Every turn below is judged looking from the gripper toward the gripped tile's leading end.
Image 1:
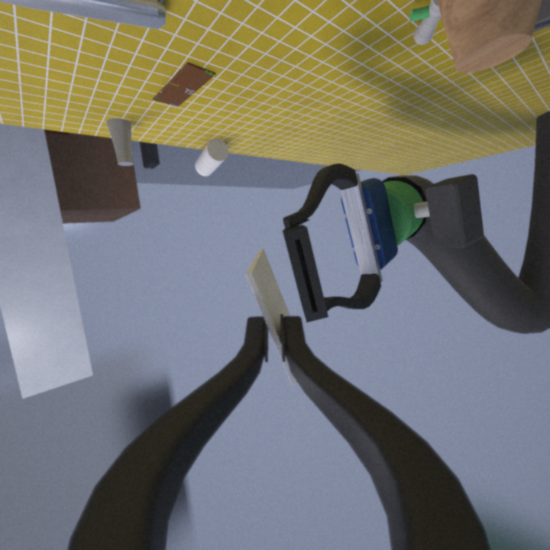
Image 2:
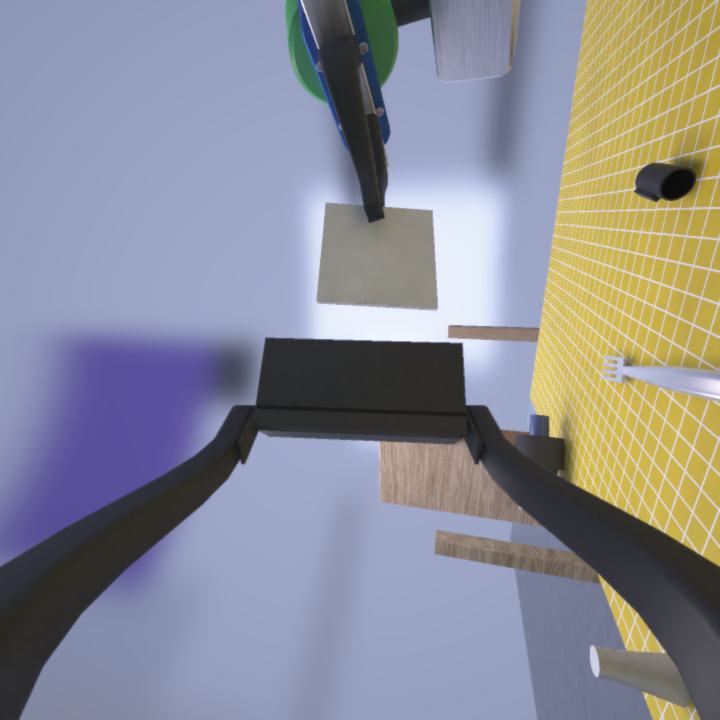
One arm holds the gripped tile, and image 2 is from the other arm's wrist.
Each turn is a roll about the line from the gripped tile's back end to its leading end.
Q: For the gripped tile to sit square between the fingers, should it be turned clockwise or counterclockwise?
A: Clockwise
